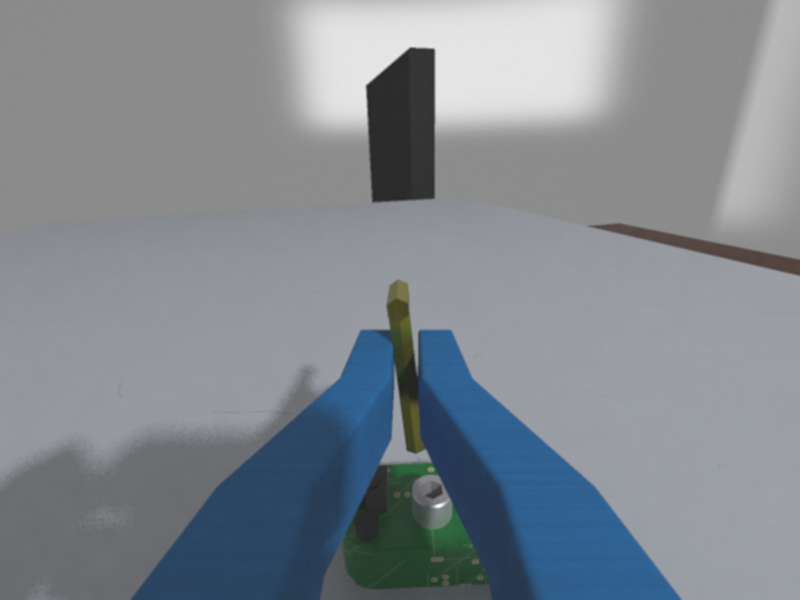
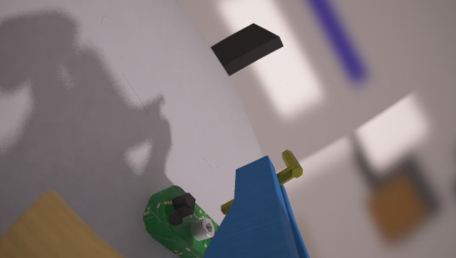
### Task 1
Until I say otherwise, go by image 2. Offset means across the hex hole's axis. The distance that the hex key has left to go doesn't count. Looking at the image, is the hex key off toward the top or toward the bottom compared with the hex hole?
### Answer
It's off toward the top of the image.

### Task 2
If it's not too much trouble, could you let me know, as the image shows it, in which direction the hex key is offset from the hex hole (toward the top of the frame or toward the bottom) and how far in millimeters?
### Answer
Toward the top of the frame, 5.9 mm

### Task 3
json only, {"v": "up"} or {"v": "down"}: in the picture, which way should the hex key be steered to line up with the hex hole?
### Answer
{"v": "down"}

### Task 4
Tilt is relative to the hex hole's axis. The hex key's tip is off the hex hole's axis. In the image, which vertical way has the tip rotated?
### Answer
Down

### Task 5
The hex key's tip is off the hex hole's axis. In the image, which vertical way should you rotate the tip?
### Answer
Up

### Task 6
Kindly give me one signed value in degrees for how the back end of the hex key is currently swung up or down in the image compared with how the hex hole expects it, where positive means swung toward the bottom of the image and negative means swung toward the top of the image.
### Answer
-6°
